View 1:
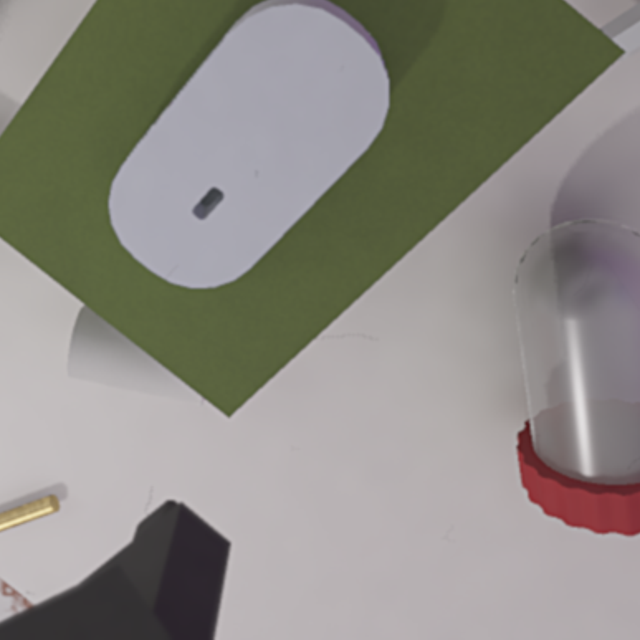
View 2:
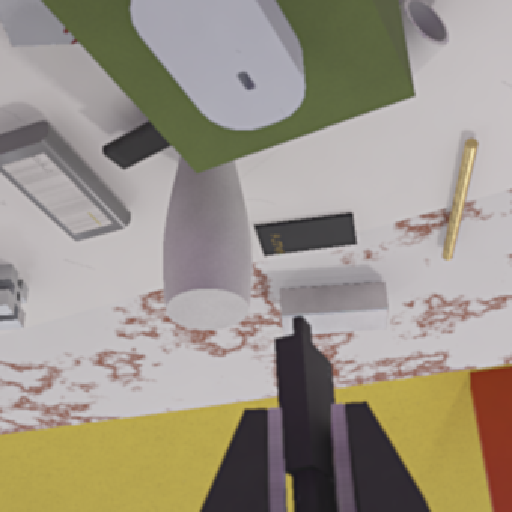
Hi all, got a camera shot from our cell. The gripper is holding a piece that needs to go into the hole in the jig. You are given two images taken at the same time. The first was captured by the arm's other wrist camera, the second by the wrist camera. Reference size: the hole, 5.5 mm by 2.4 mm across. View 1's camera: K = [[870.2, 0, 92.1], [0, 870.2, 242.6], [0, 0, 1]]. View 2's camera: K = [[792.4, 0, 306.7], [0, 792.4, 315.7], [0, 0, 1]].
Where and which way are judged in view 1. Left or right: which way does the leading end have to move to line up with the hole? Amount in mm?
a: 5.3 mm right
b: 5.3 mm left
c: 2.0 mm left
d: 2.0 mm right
b

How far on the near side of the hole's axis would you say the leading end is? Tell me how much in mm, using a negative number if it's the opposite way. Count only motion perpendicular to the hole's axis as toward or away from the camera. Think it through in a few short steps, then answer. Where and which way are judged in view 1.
View 1: leading end at (161, 518), hole at (208, 203)
View 2: leading end at (301, 321), hole at (246, 81)
Let g be the gap along the axis, d the offset away from view 1's camera, and s the offset to the right in view 1
s ≈ 5.3 mm
In view 1 it looks 26.5 mm out along the axis: 0.37 g + 0.93 d - 0.05 s = 26.5
In view 2 it looks 40.4 mm out along the axis: 0.7 g + 0.47 d - 0.54 s = 40.4
Solving: g = 58.0 mm, d = 5.7 mm
Answer: -5.7

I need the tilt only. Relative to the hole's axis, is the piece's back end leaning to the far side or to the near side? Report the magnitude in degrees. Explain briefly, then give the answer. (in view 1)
Leading end at (161, 518)
10 mm back along its center line: (135, 608)
If it were straight, that would be at (138, 607)
The difference has a component of 2.2 px to the far side
At about 9.73 px/mm, that's 2.2 / 9.73 = 0.2 mm
Its back end leans asin(0.2 / 10) = 1° that way, so its leading end points to the near side
Answer: far side, 1°

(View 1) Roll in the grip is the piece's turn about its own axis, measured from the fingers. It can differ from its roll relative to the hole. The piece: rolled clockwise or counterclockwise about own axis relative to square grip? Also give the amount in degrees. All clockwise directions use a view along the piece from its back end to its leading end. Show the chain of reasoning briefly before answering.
Across its leading end, its midline runs from (152, 510) to (170, 526)
Square in the fingers, that would run from (155, 509) to (167, 527)
So it's rolled about 20° counterclockwise
Answer: counterclockwise, 20°

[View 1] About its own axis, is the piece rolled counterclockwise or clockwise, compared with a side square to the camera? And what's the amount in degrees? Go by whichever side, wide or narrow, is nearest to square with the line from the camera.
clockwise, 27°
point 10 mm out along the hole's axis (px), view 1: (198, 229)
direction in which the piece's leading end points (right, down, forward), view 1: [0.26, -0.40, 0.88]
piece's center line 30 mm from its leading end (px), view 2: (315, 491)
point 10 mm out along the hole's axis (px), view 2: (247, 116)
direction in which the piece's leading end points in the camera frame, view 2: [-0.07, -0.88, 0.46]
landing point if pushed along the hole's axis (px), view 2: (284, 80)
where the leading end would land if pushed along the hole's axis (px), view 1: (232, 251)
